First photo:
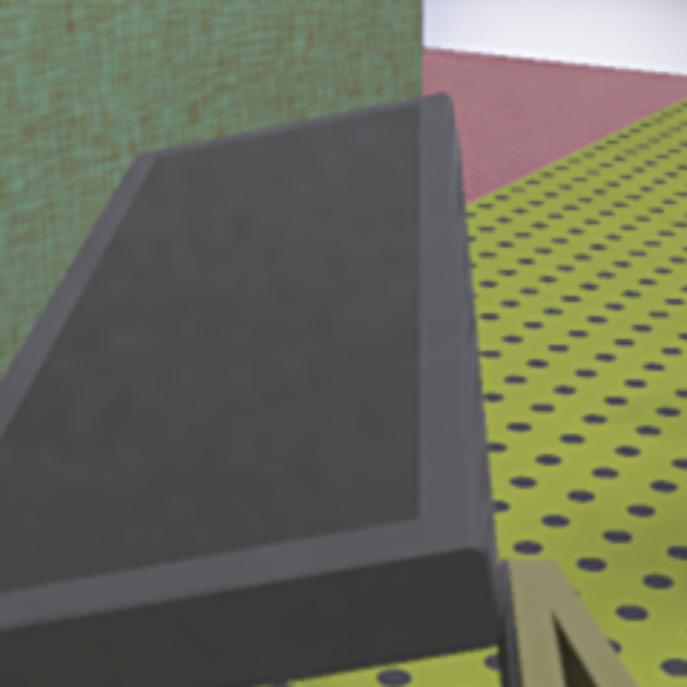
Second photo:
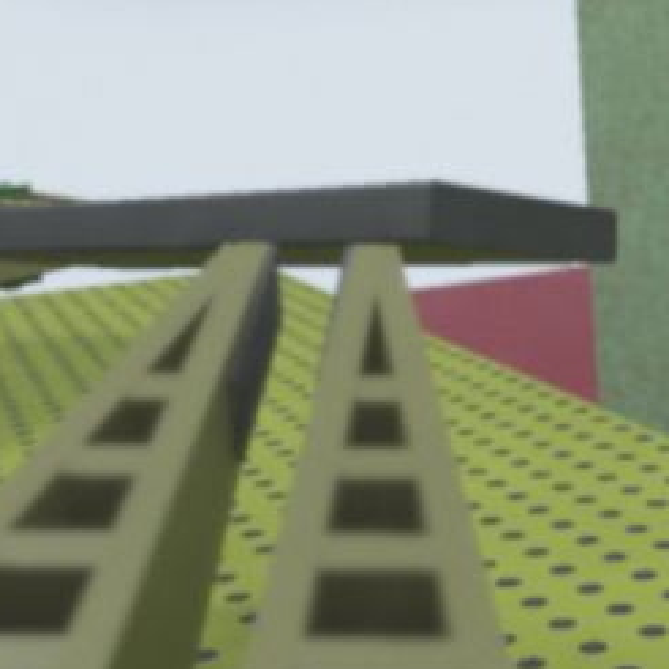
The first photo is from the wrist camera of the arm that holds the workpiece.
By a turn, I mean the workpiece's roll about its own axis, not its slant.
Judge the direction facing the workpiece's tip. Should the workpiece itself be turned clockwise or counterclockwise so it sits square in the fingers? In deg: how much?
Counterclockwise, 12 degrees
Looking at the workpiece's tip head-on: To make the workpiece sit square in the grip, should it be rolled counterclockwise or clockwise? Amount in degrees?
Counterclockwise, 12 degrees
